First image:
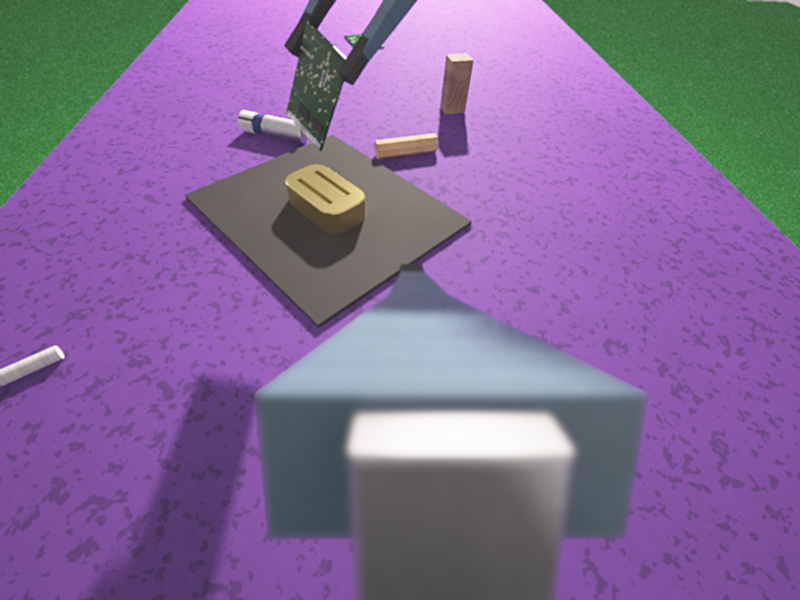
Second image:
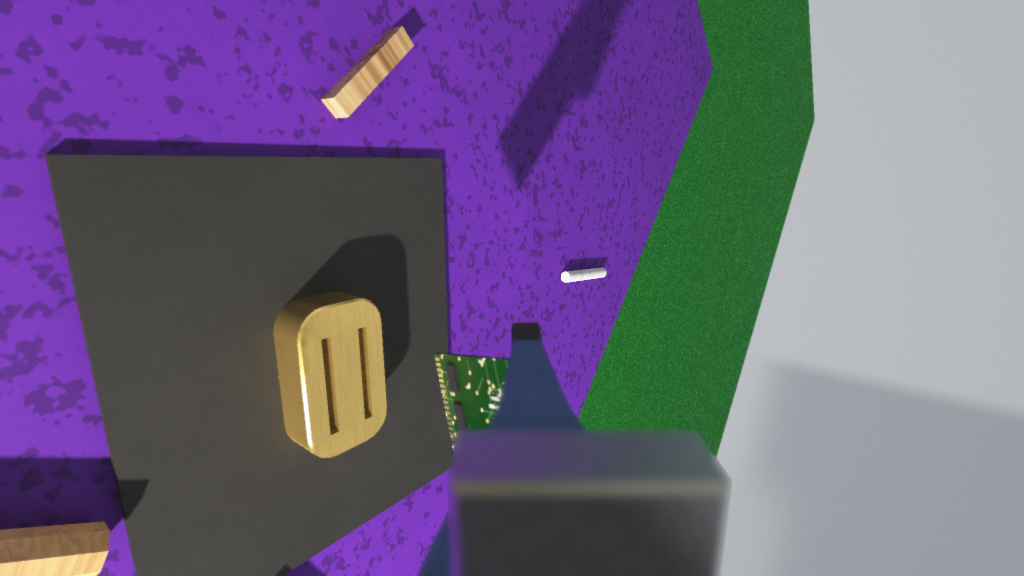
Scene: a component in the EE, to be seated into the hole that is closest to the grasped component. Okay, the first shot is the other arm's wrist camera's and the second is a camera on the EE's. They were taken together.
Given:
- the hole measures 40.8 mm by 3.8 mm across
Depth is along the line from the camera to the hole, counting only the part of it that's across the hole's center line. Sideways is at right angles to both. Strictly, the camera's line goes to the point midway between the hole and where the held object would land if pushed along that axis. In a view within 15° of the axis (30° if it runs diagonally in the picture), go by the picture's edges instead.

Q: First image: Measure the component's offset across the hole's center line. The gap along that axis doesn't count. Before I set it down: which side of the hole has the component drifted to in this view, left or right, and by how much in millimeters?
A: Left, 1.7 millimeters

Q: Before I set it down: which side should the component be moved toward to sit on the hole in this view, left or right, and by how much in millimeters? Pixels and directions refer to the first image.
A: Right, 1.7 millimeters

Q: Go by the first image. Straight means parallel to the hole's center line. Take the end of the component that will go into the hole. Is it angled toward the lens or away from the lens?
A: Away from the lens

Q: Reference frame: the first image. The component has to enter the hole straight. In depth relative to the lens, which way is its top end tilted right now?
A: Toward the lens

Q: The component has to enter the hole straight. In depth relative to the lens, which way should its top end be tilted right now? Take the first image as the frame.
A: Away from the lens

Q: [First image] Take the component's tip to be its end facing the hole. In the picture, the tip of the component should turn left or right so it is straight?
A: right

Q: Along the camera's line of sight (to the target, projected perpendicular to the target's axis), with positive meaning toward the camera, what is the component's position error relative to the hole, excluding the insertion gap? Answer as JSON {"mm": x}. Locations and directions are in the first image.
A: {"mm": 1.0}

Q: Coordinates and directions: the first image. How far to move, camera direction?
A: 1.0 mm away from the camera.
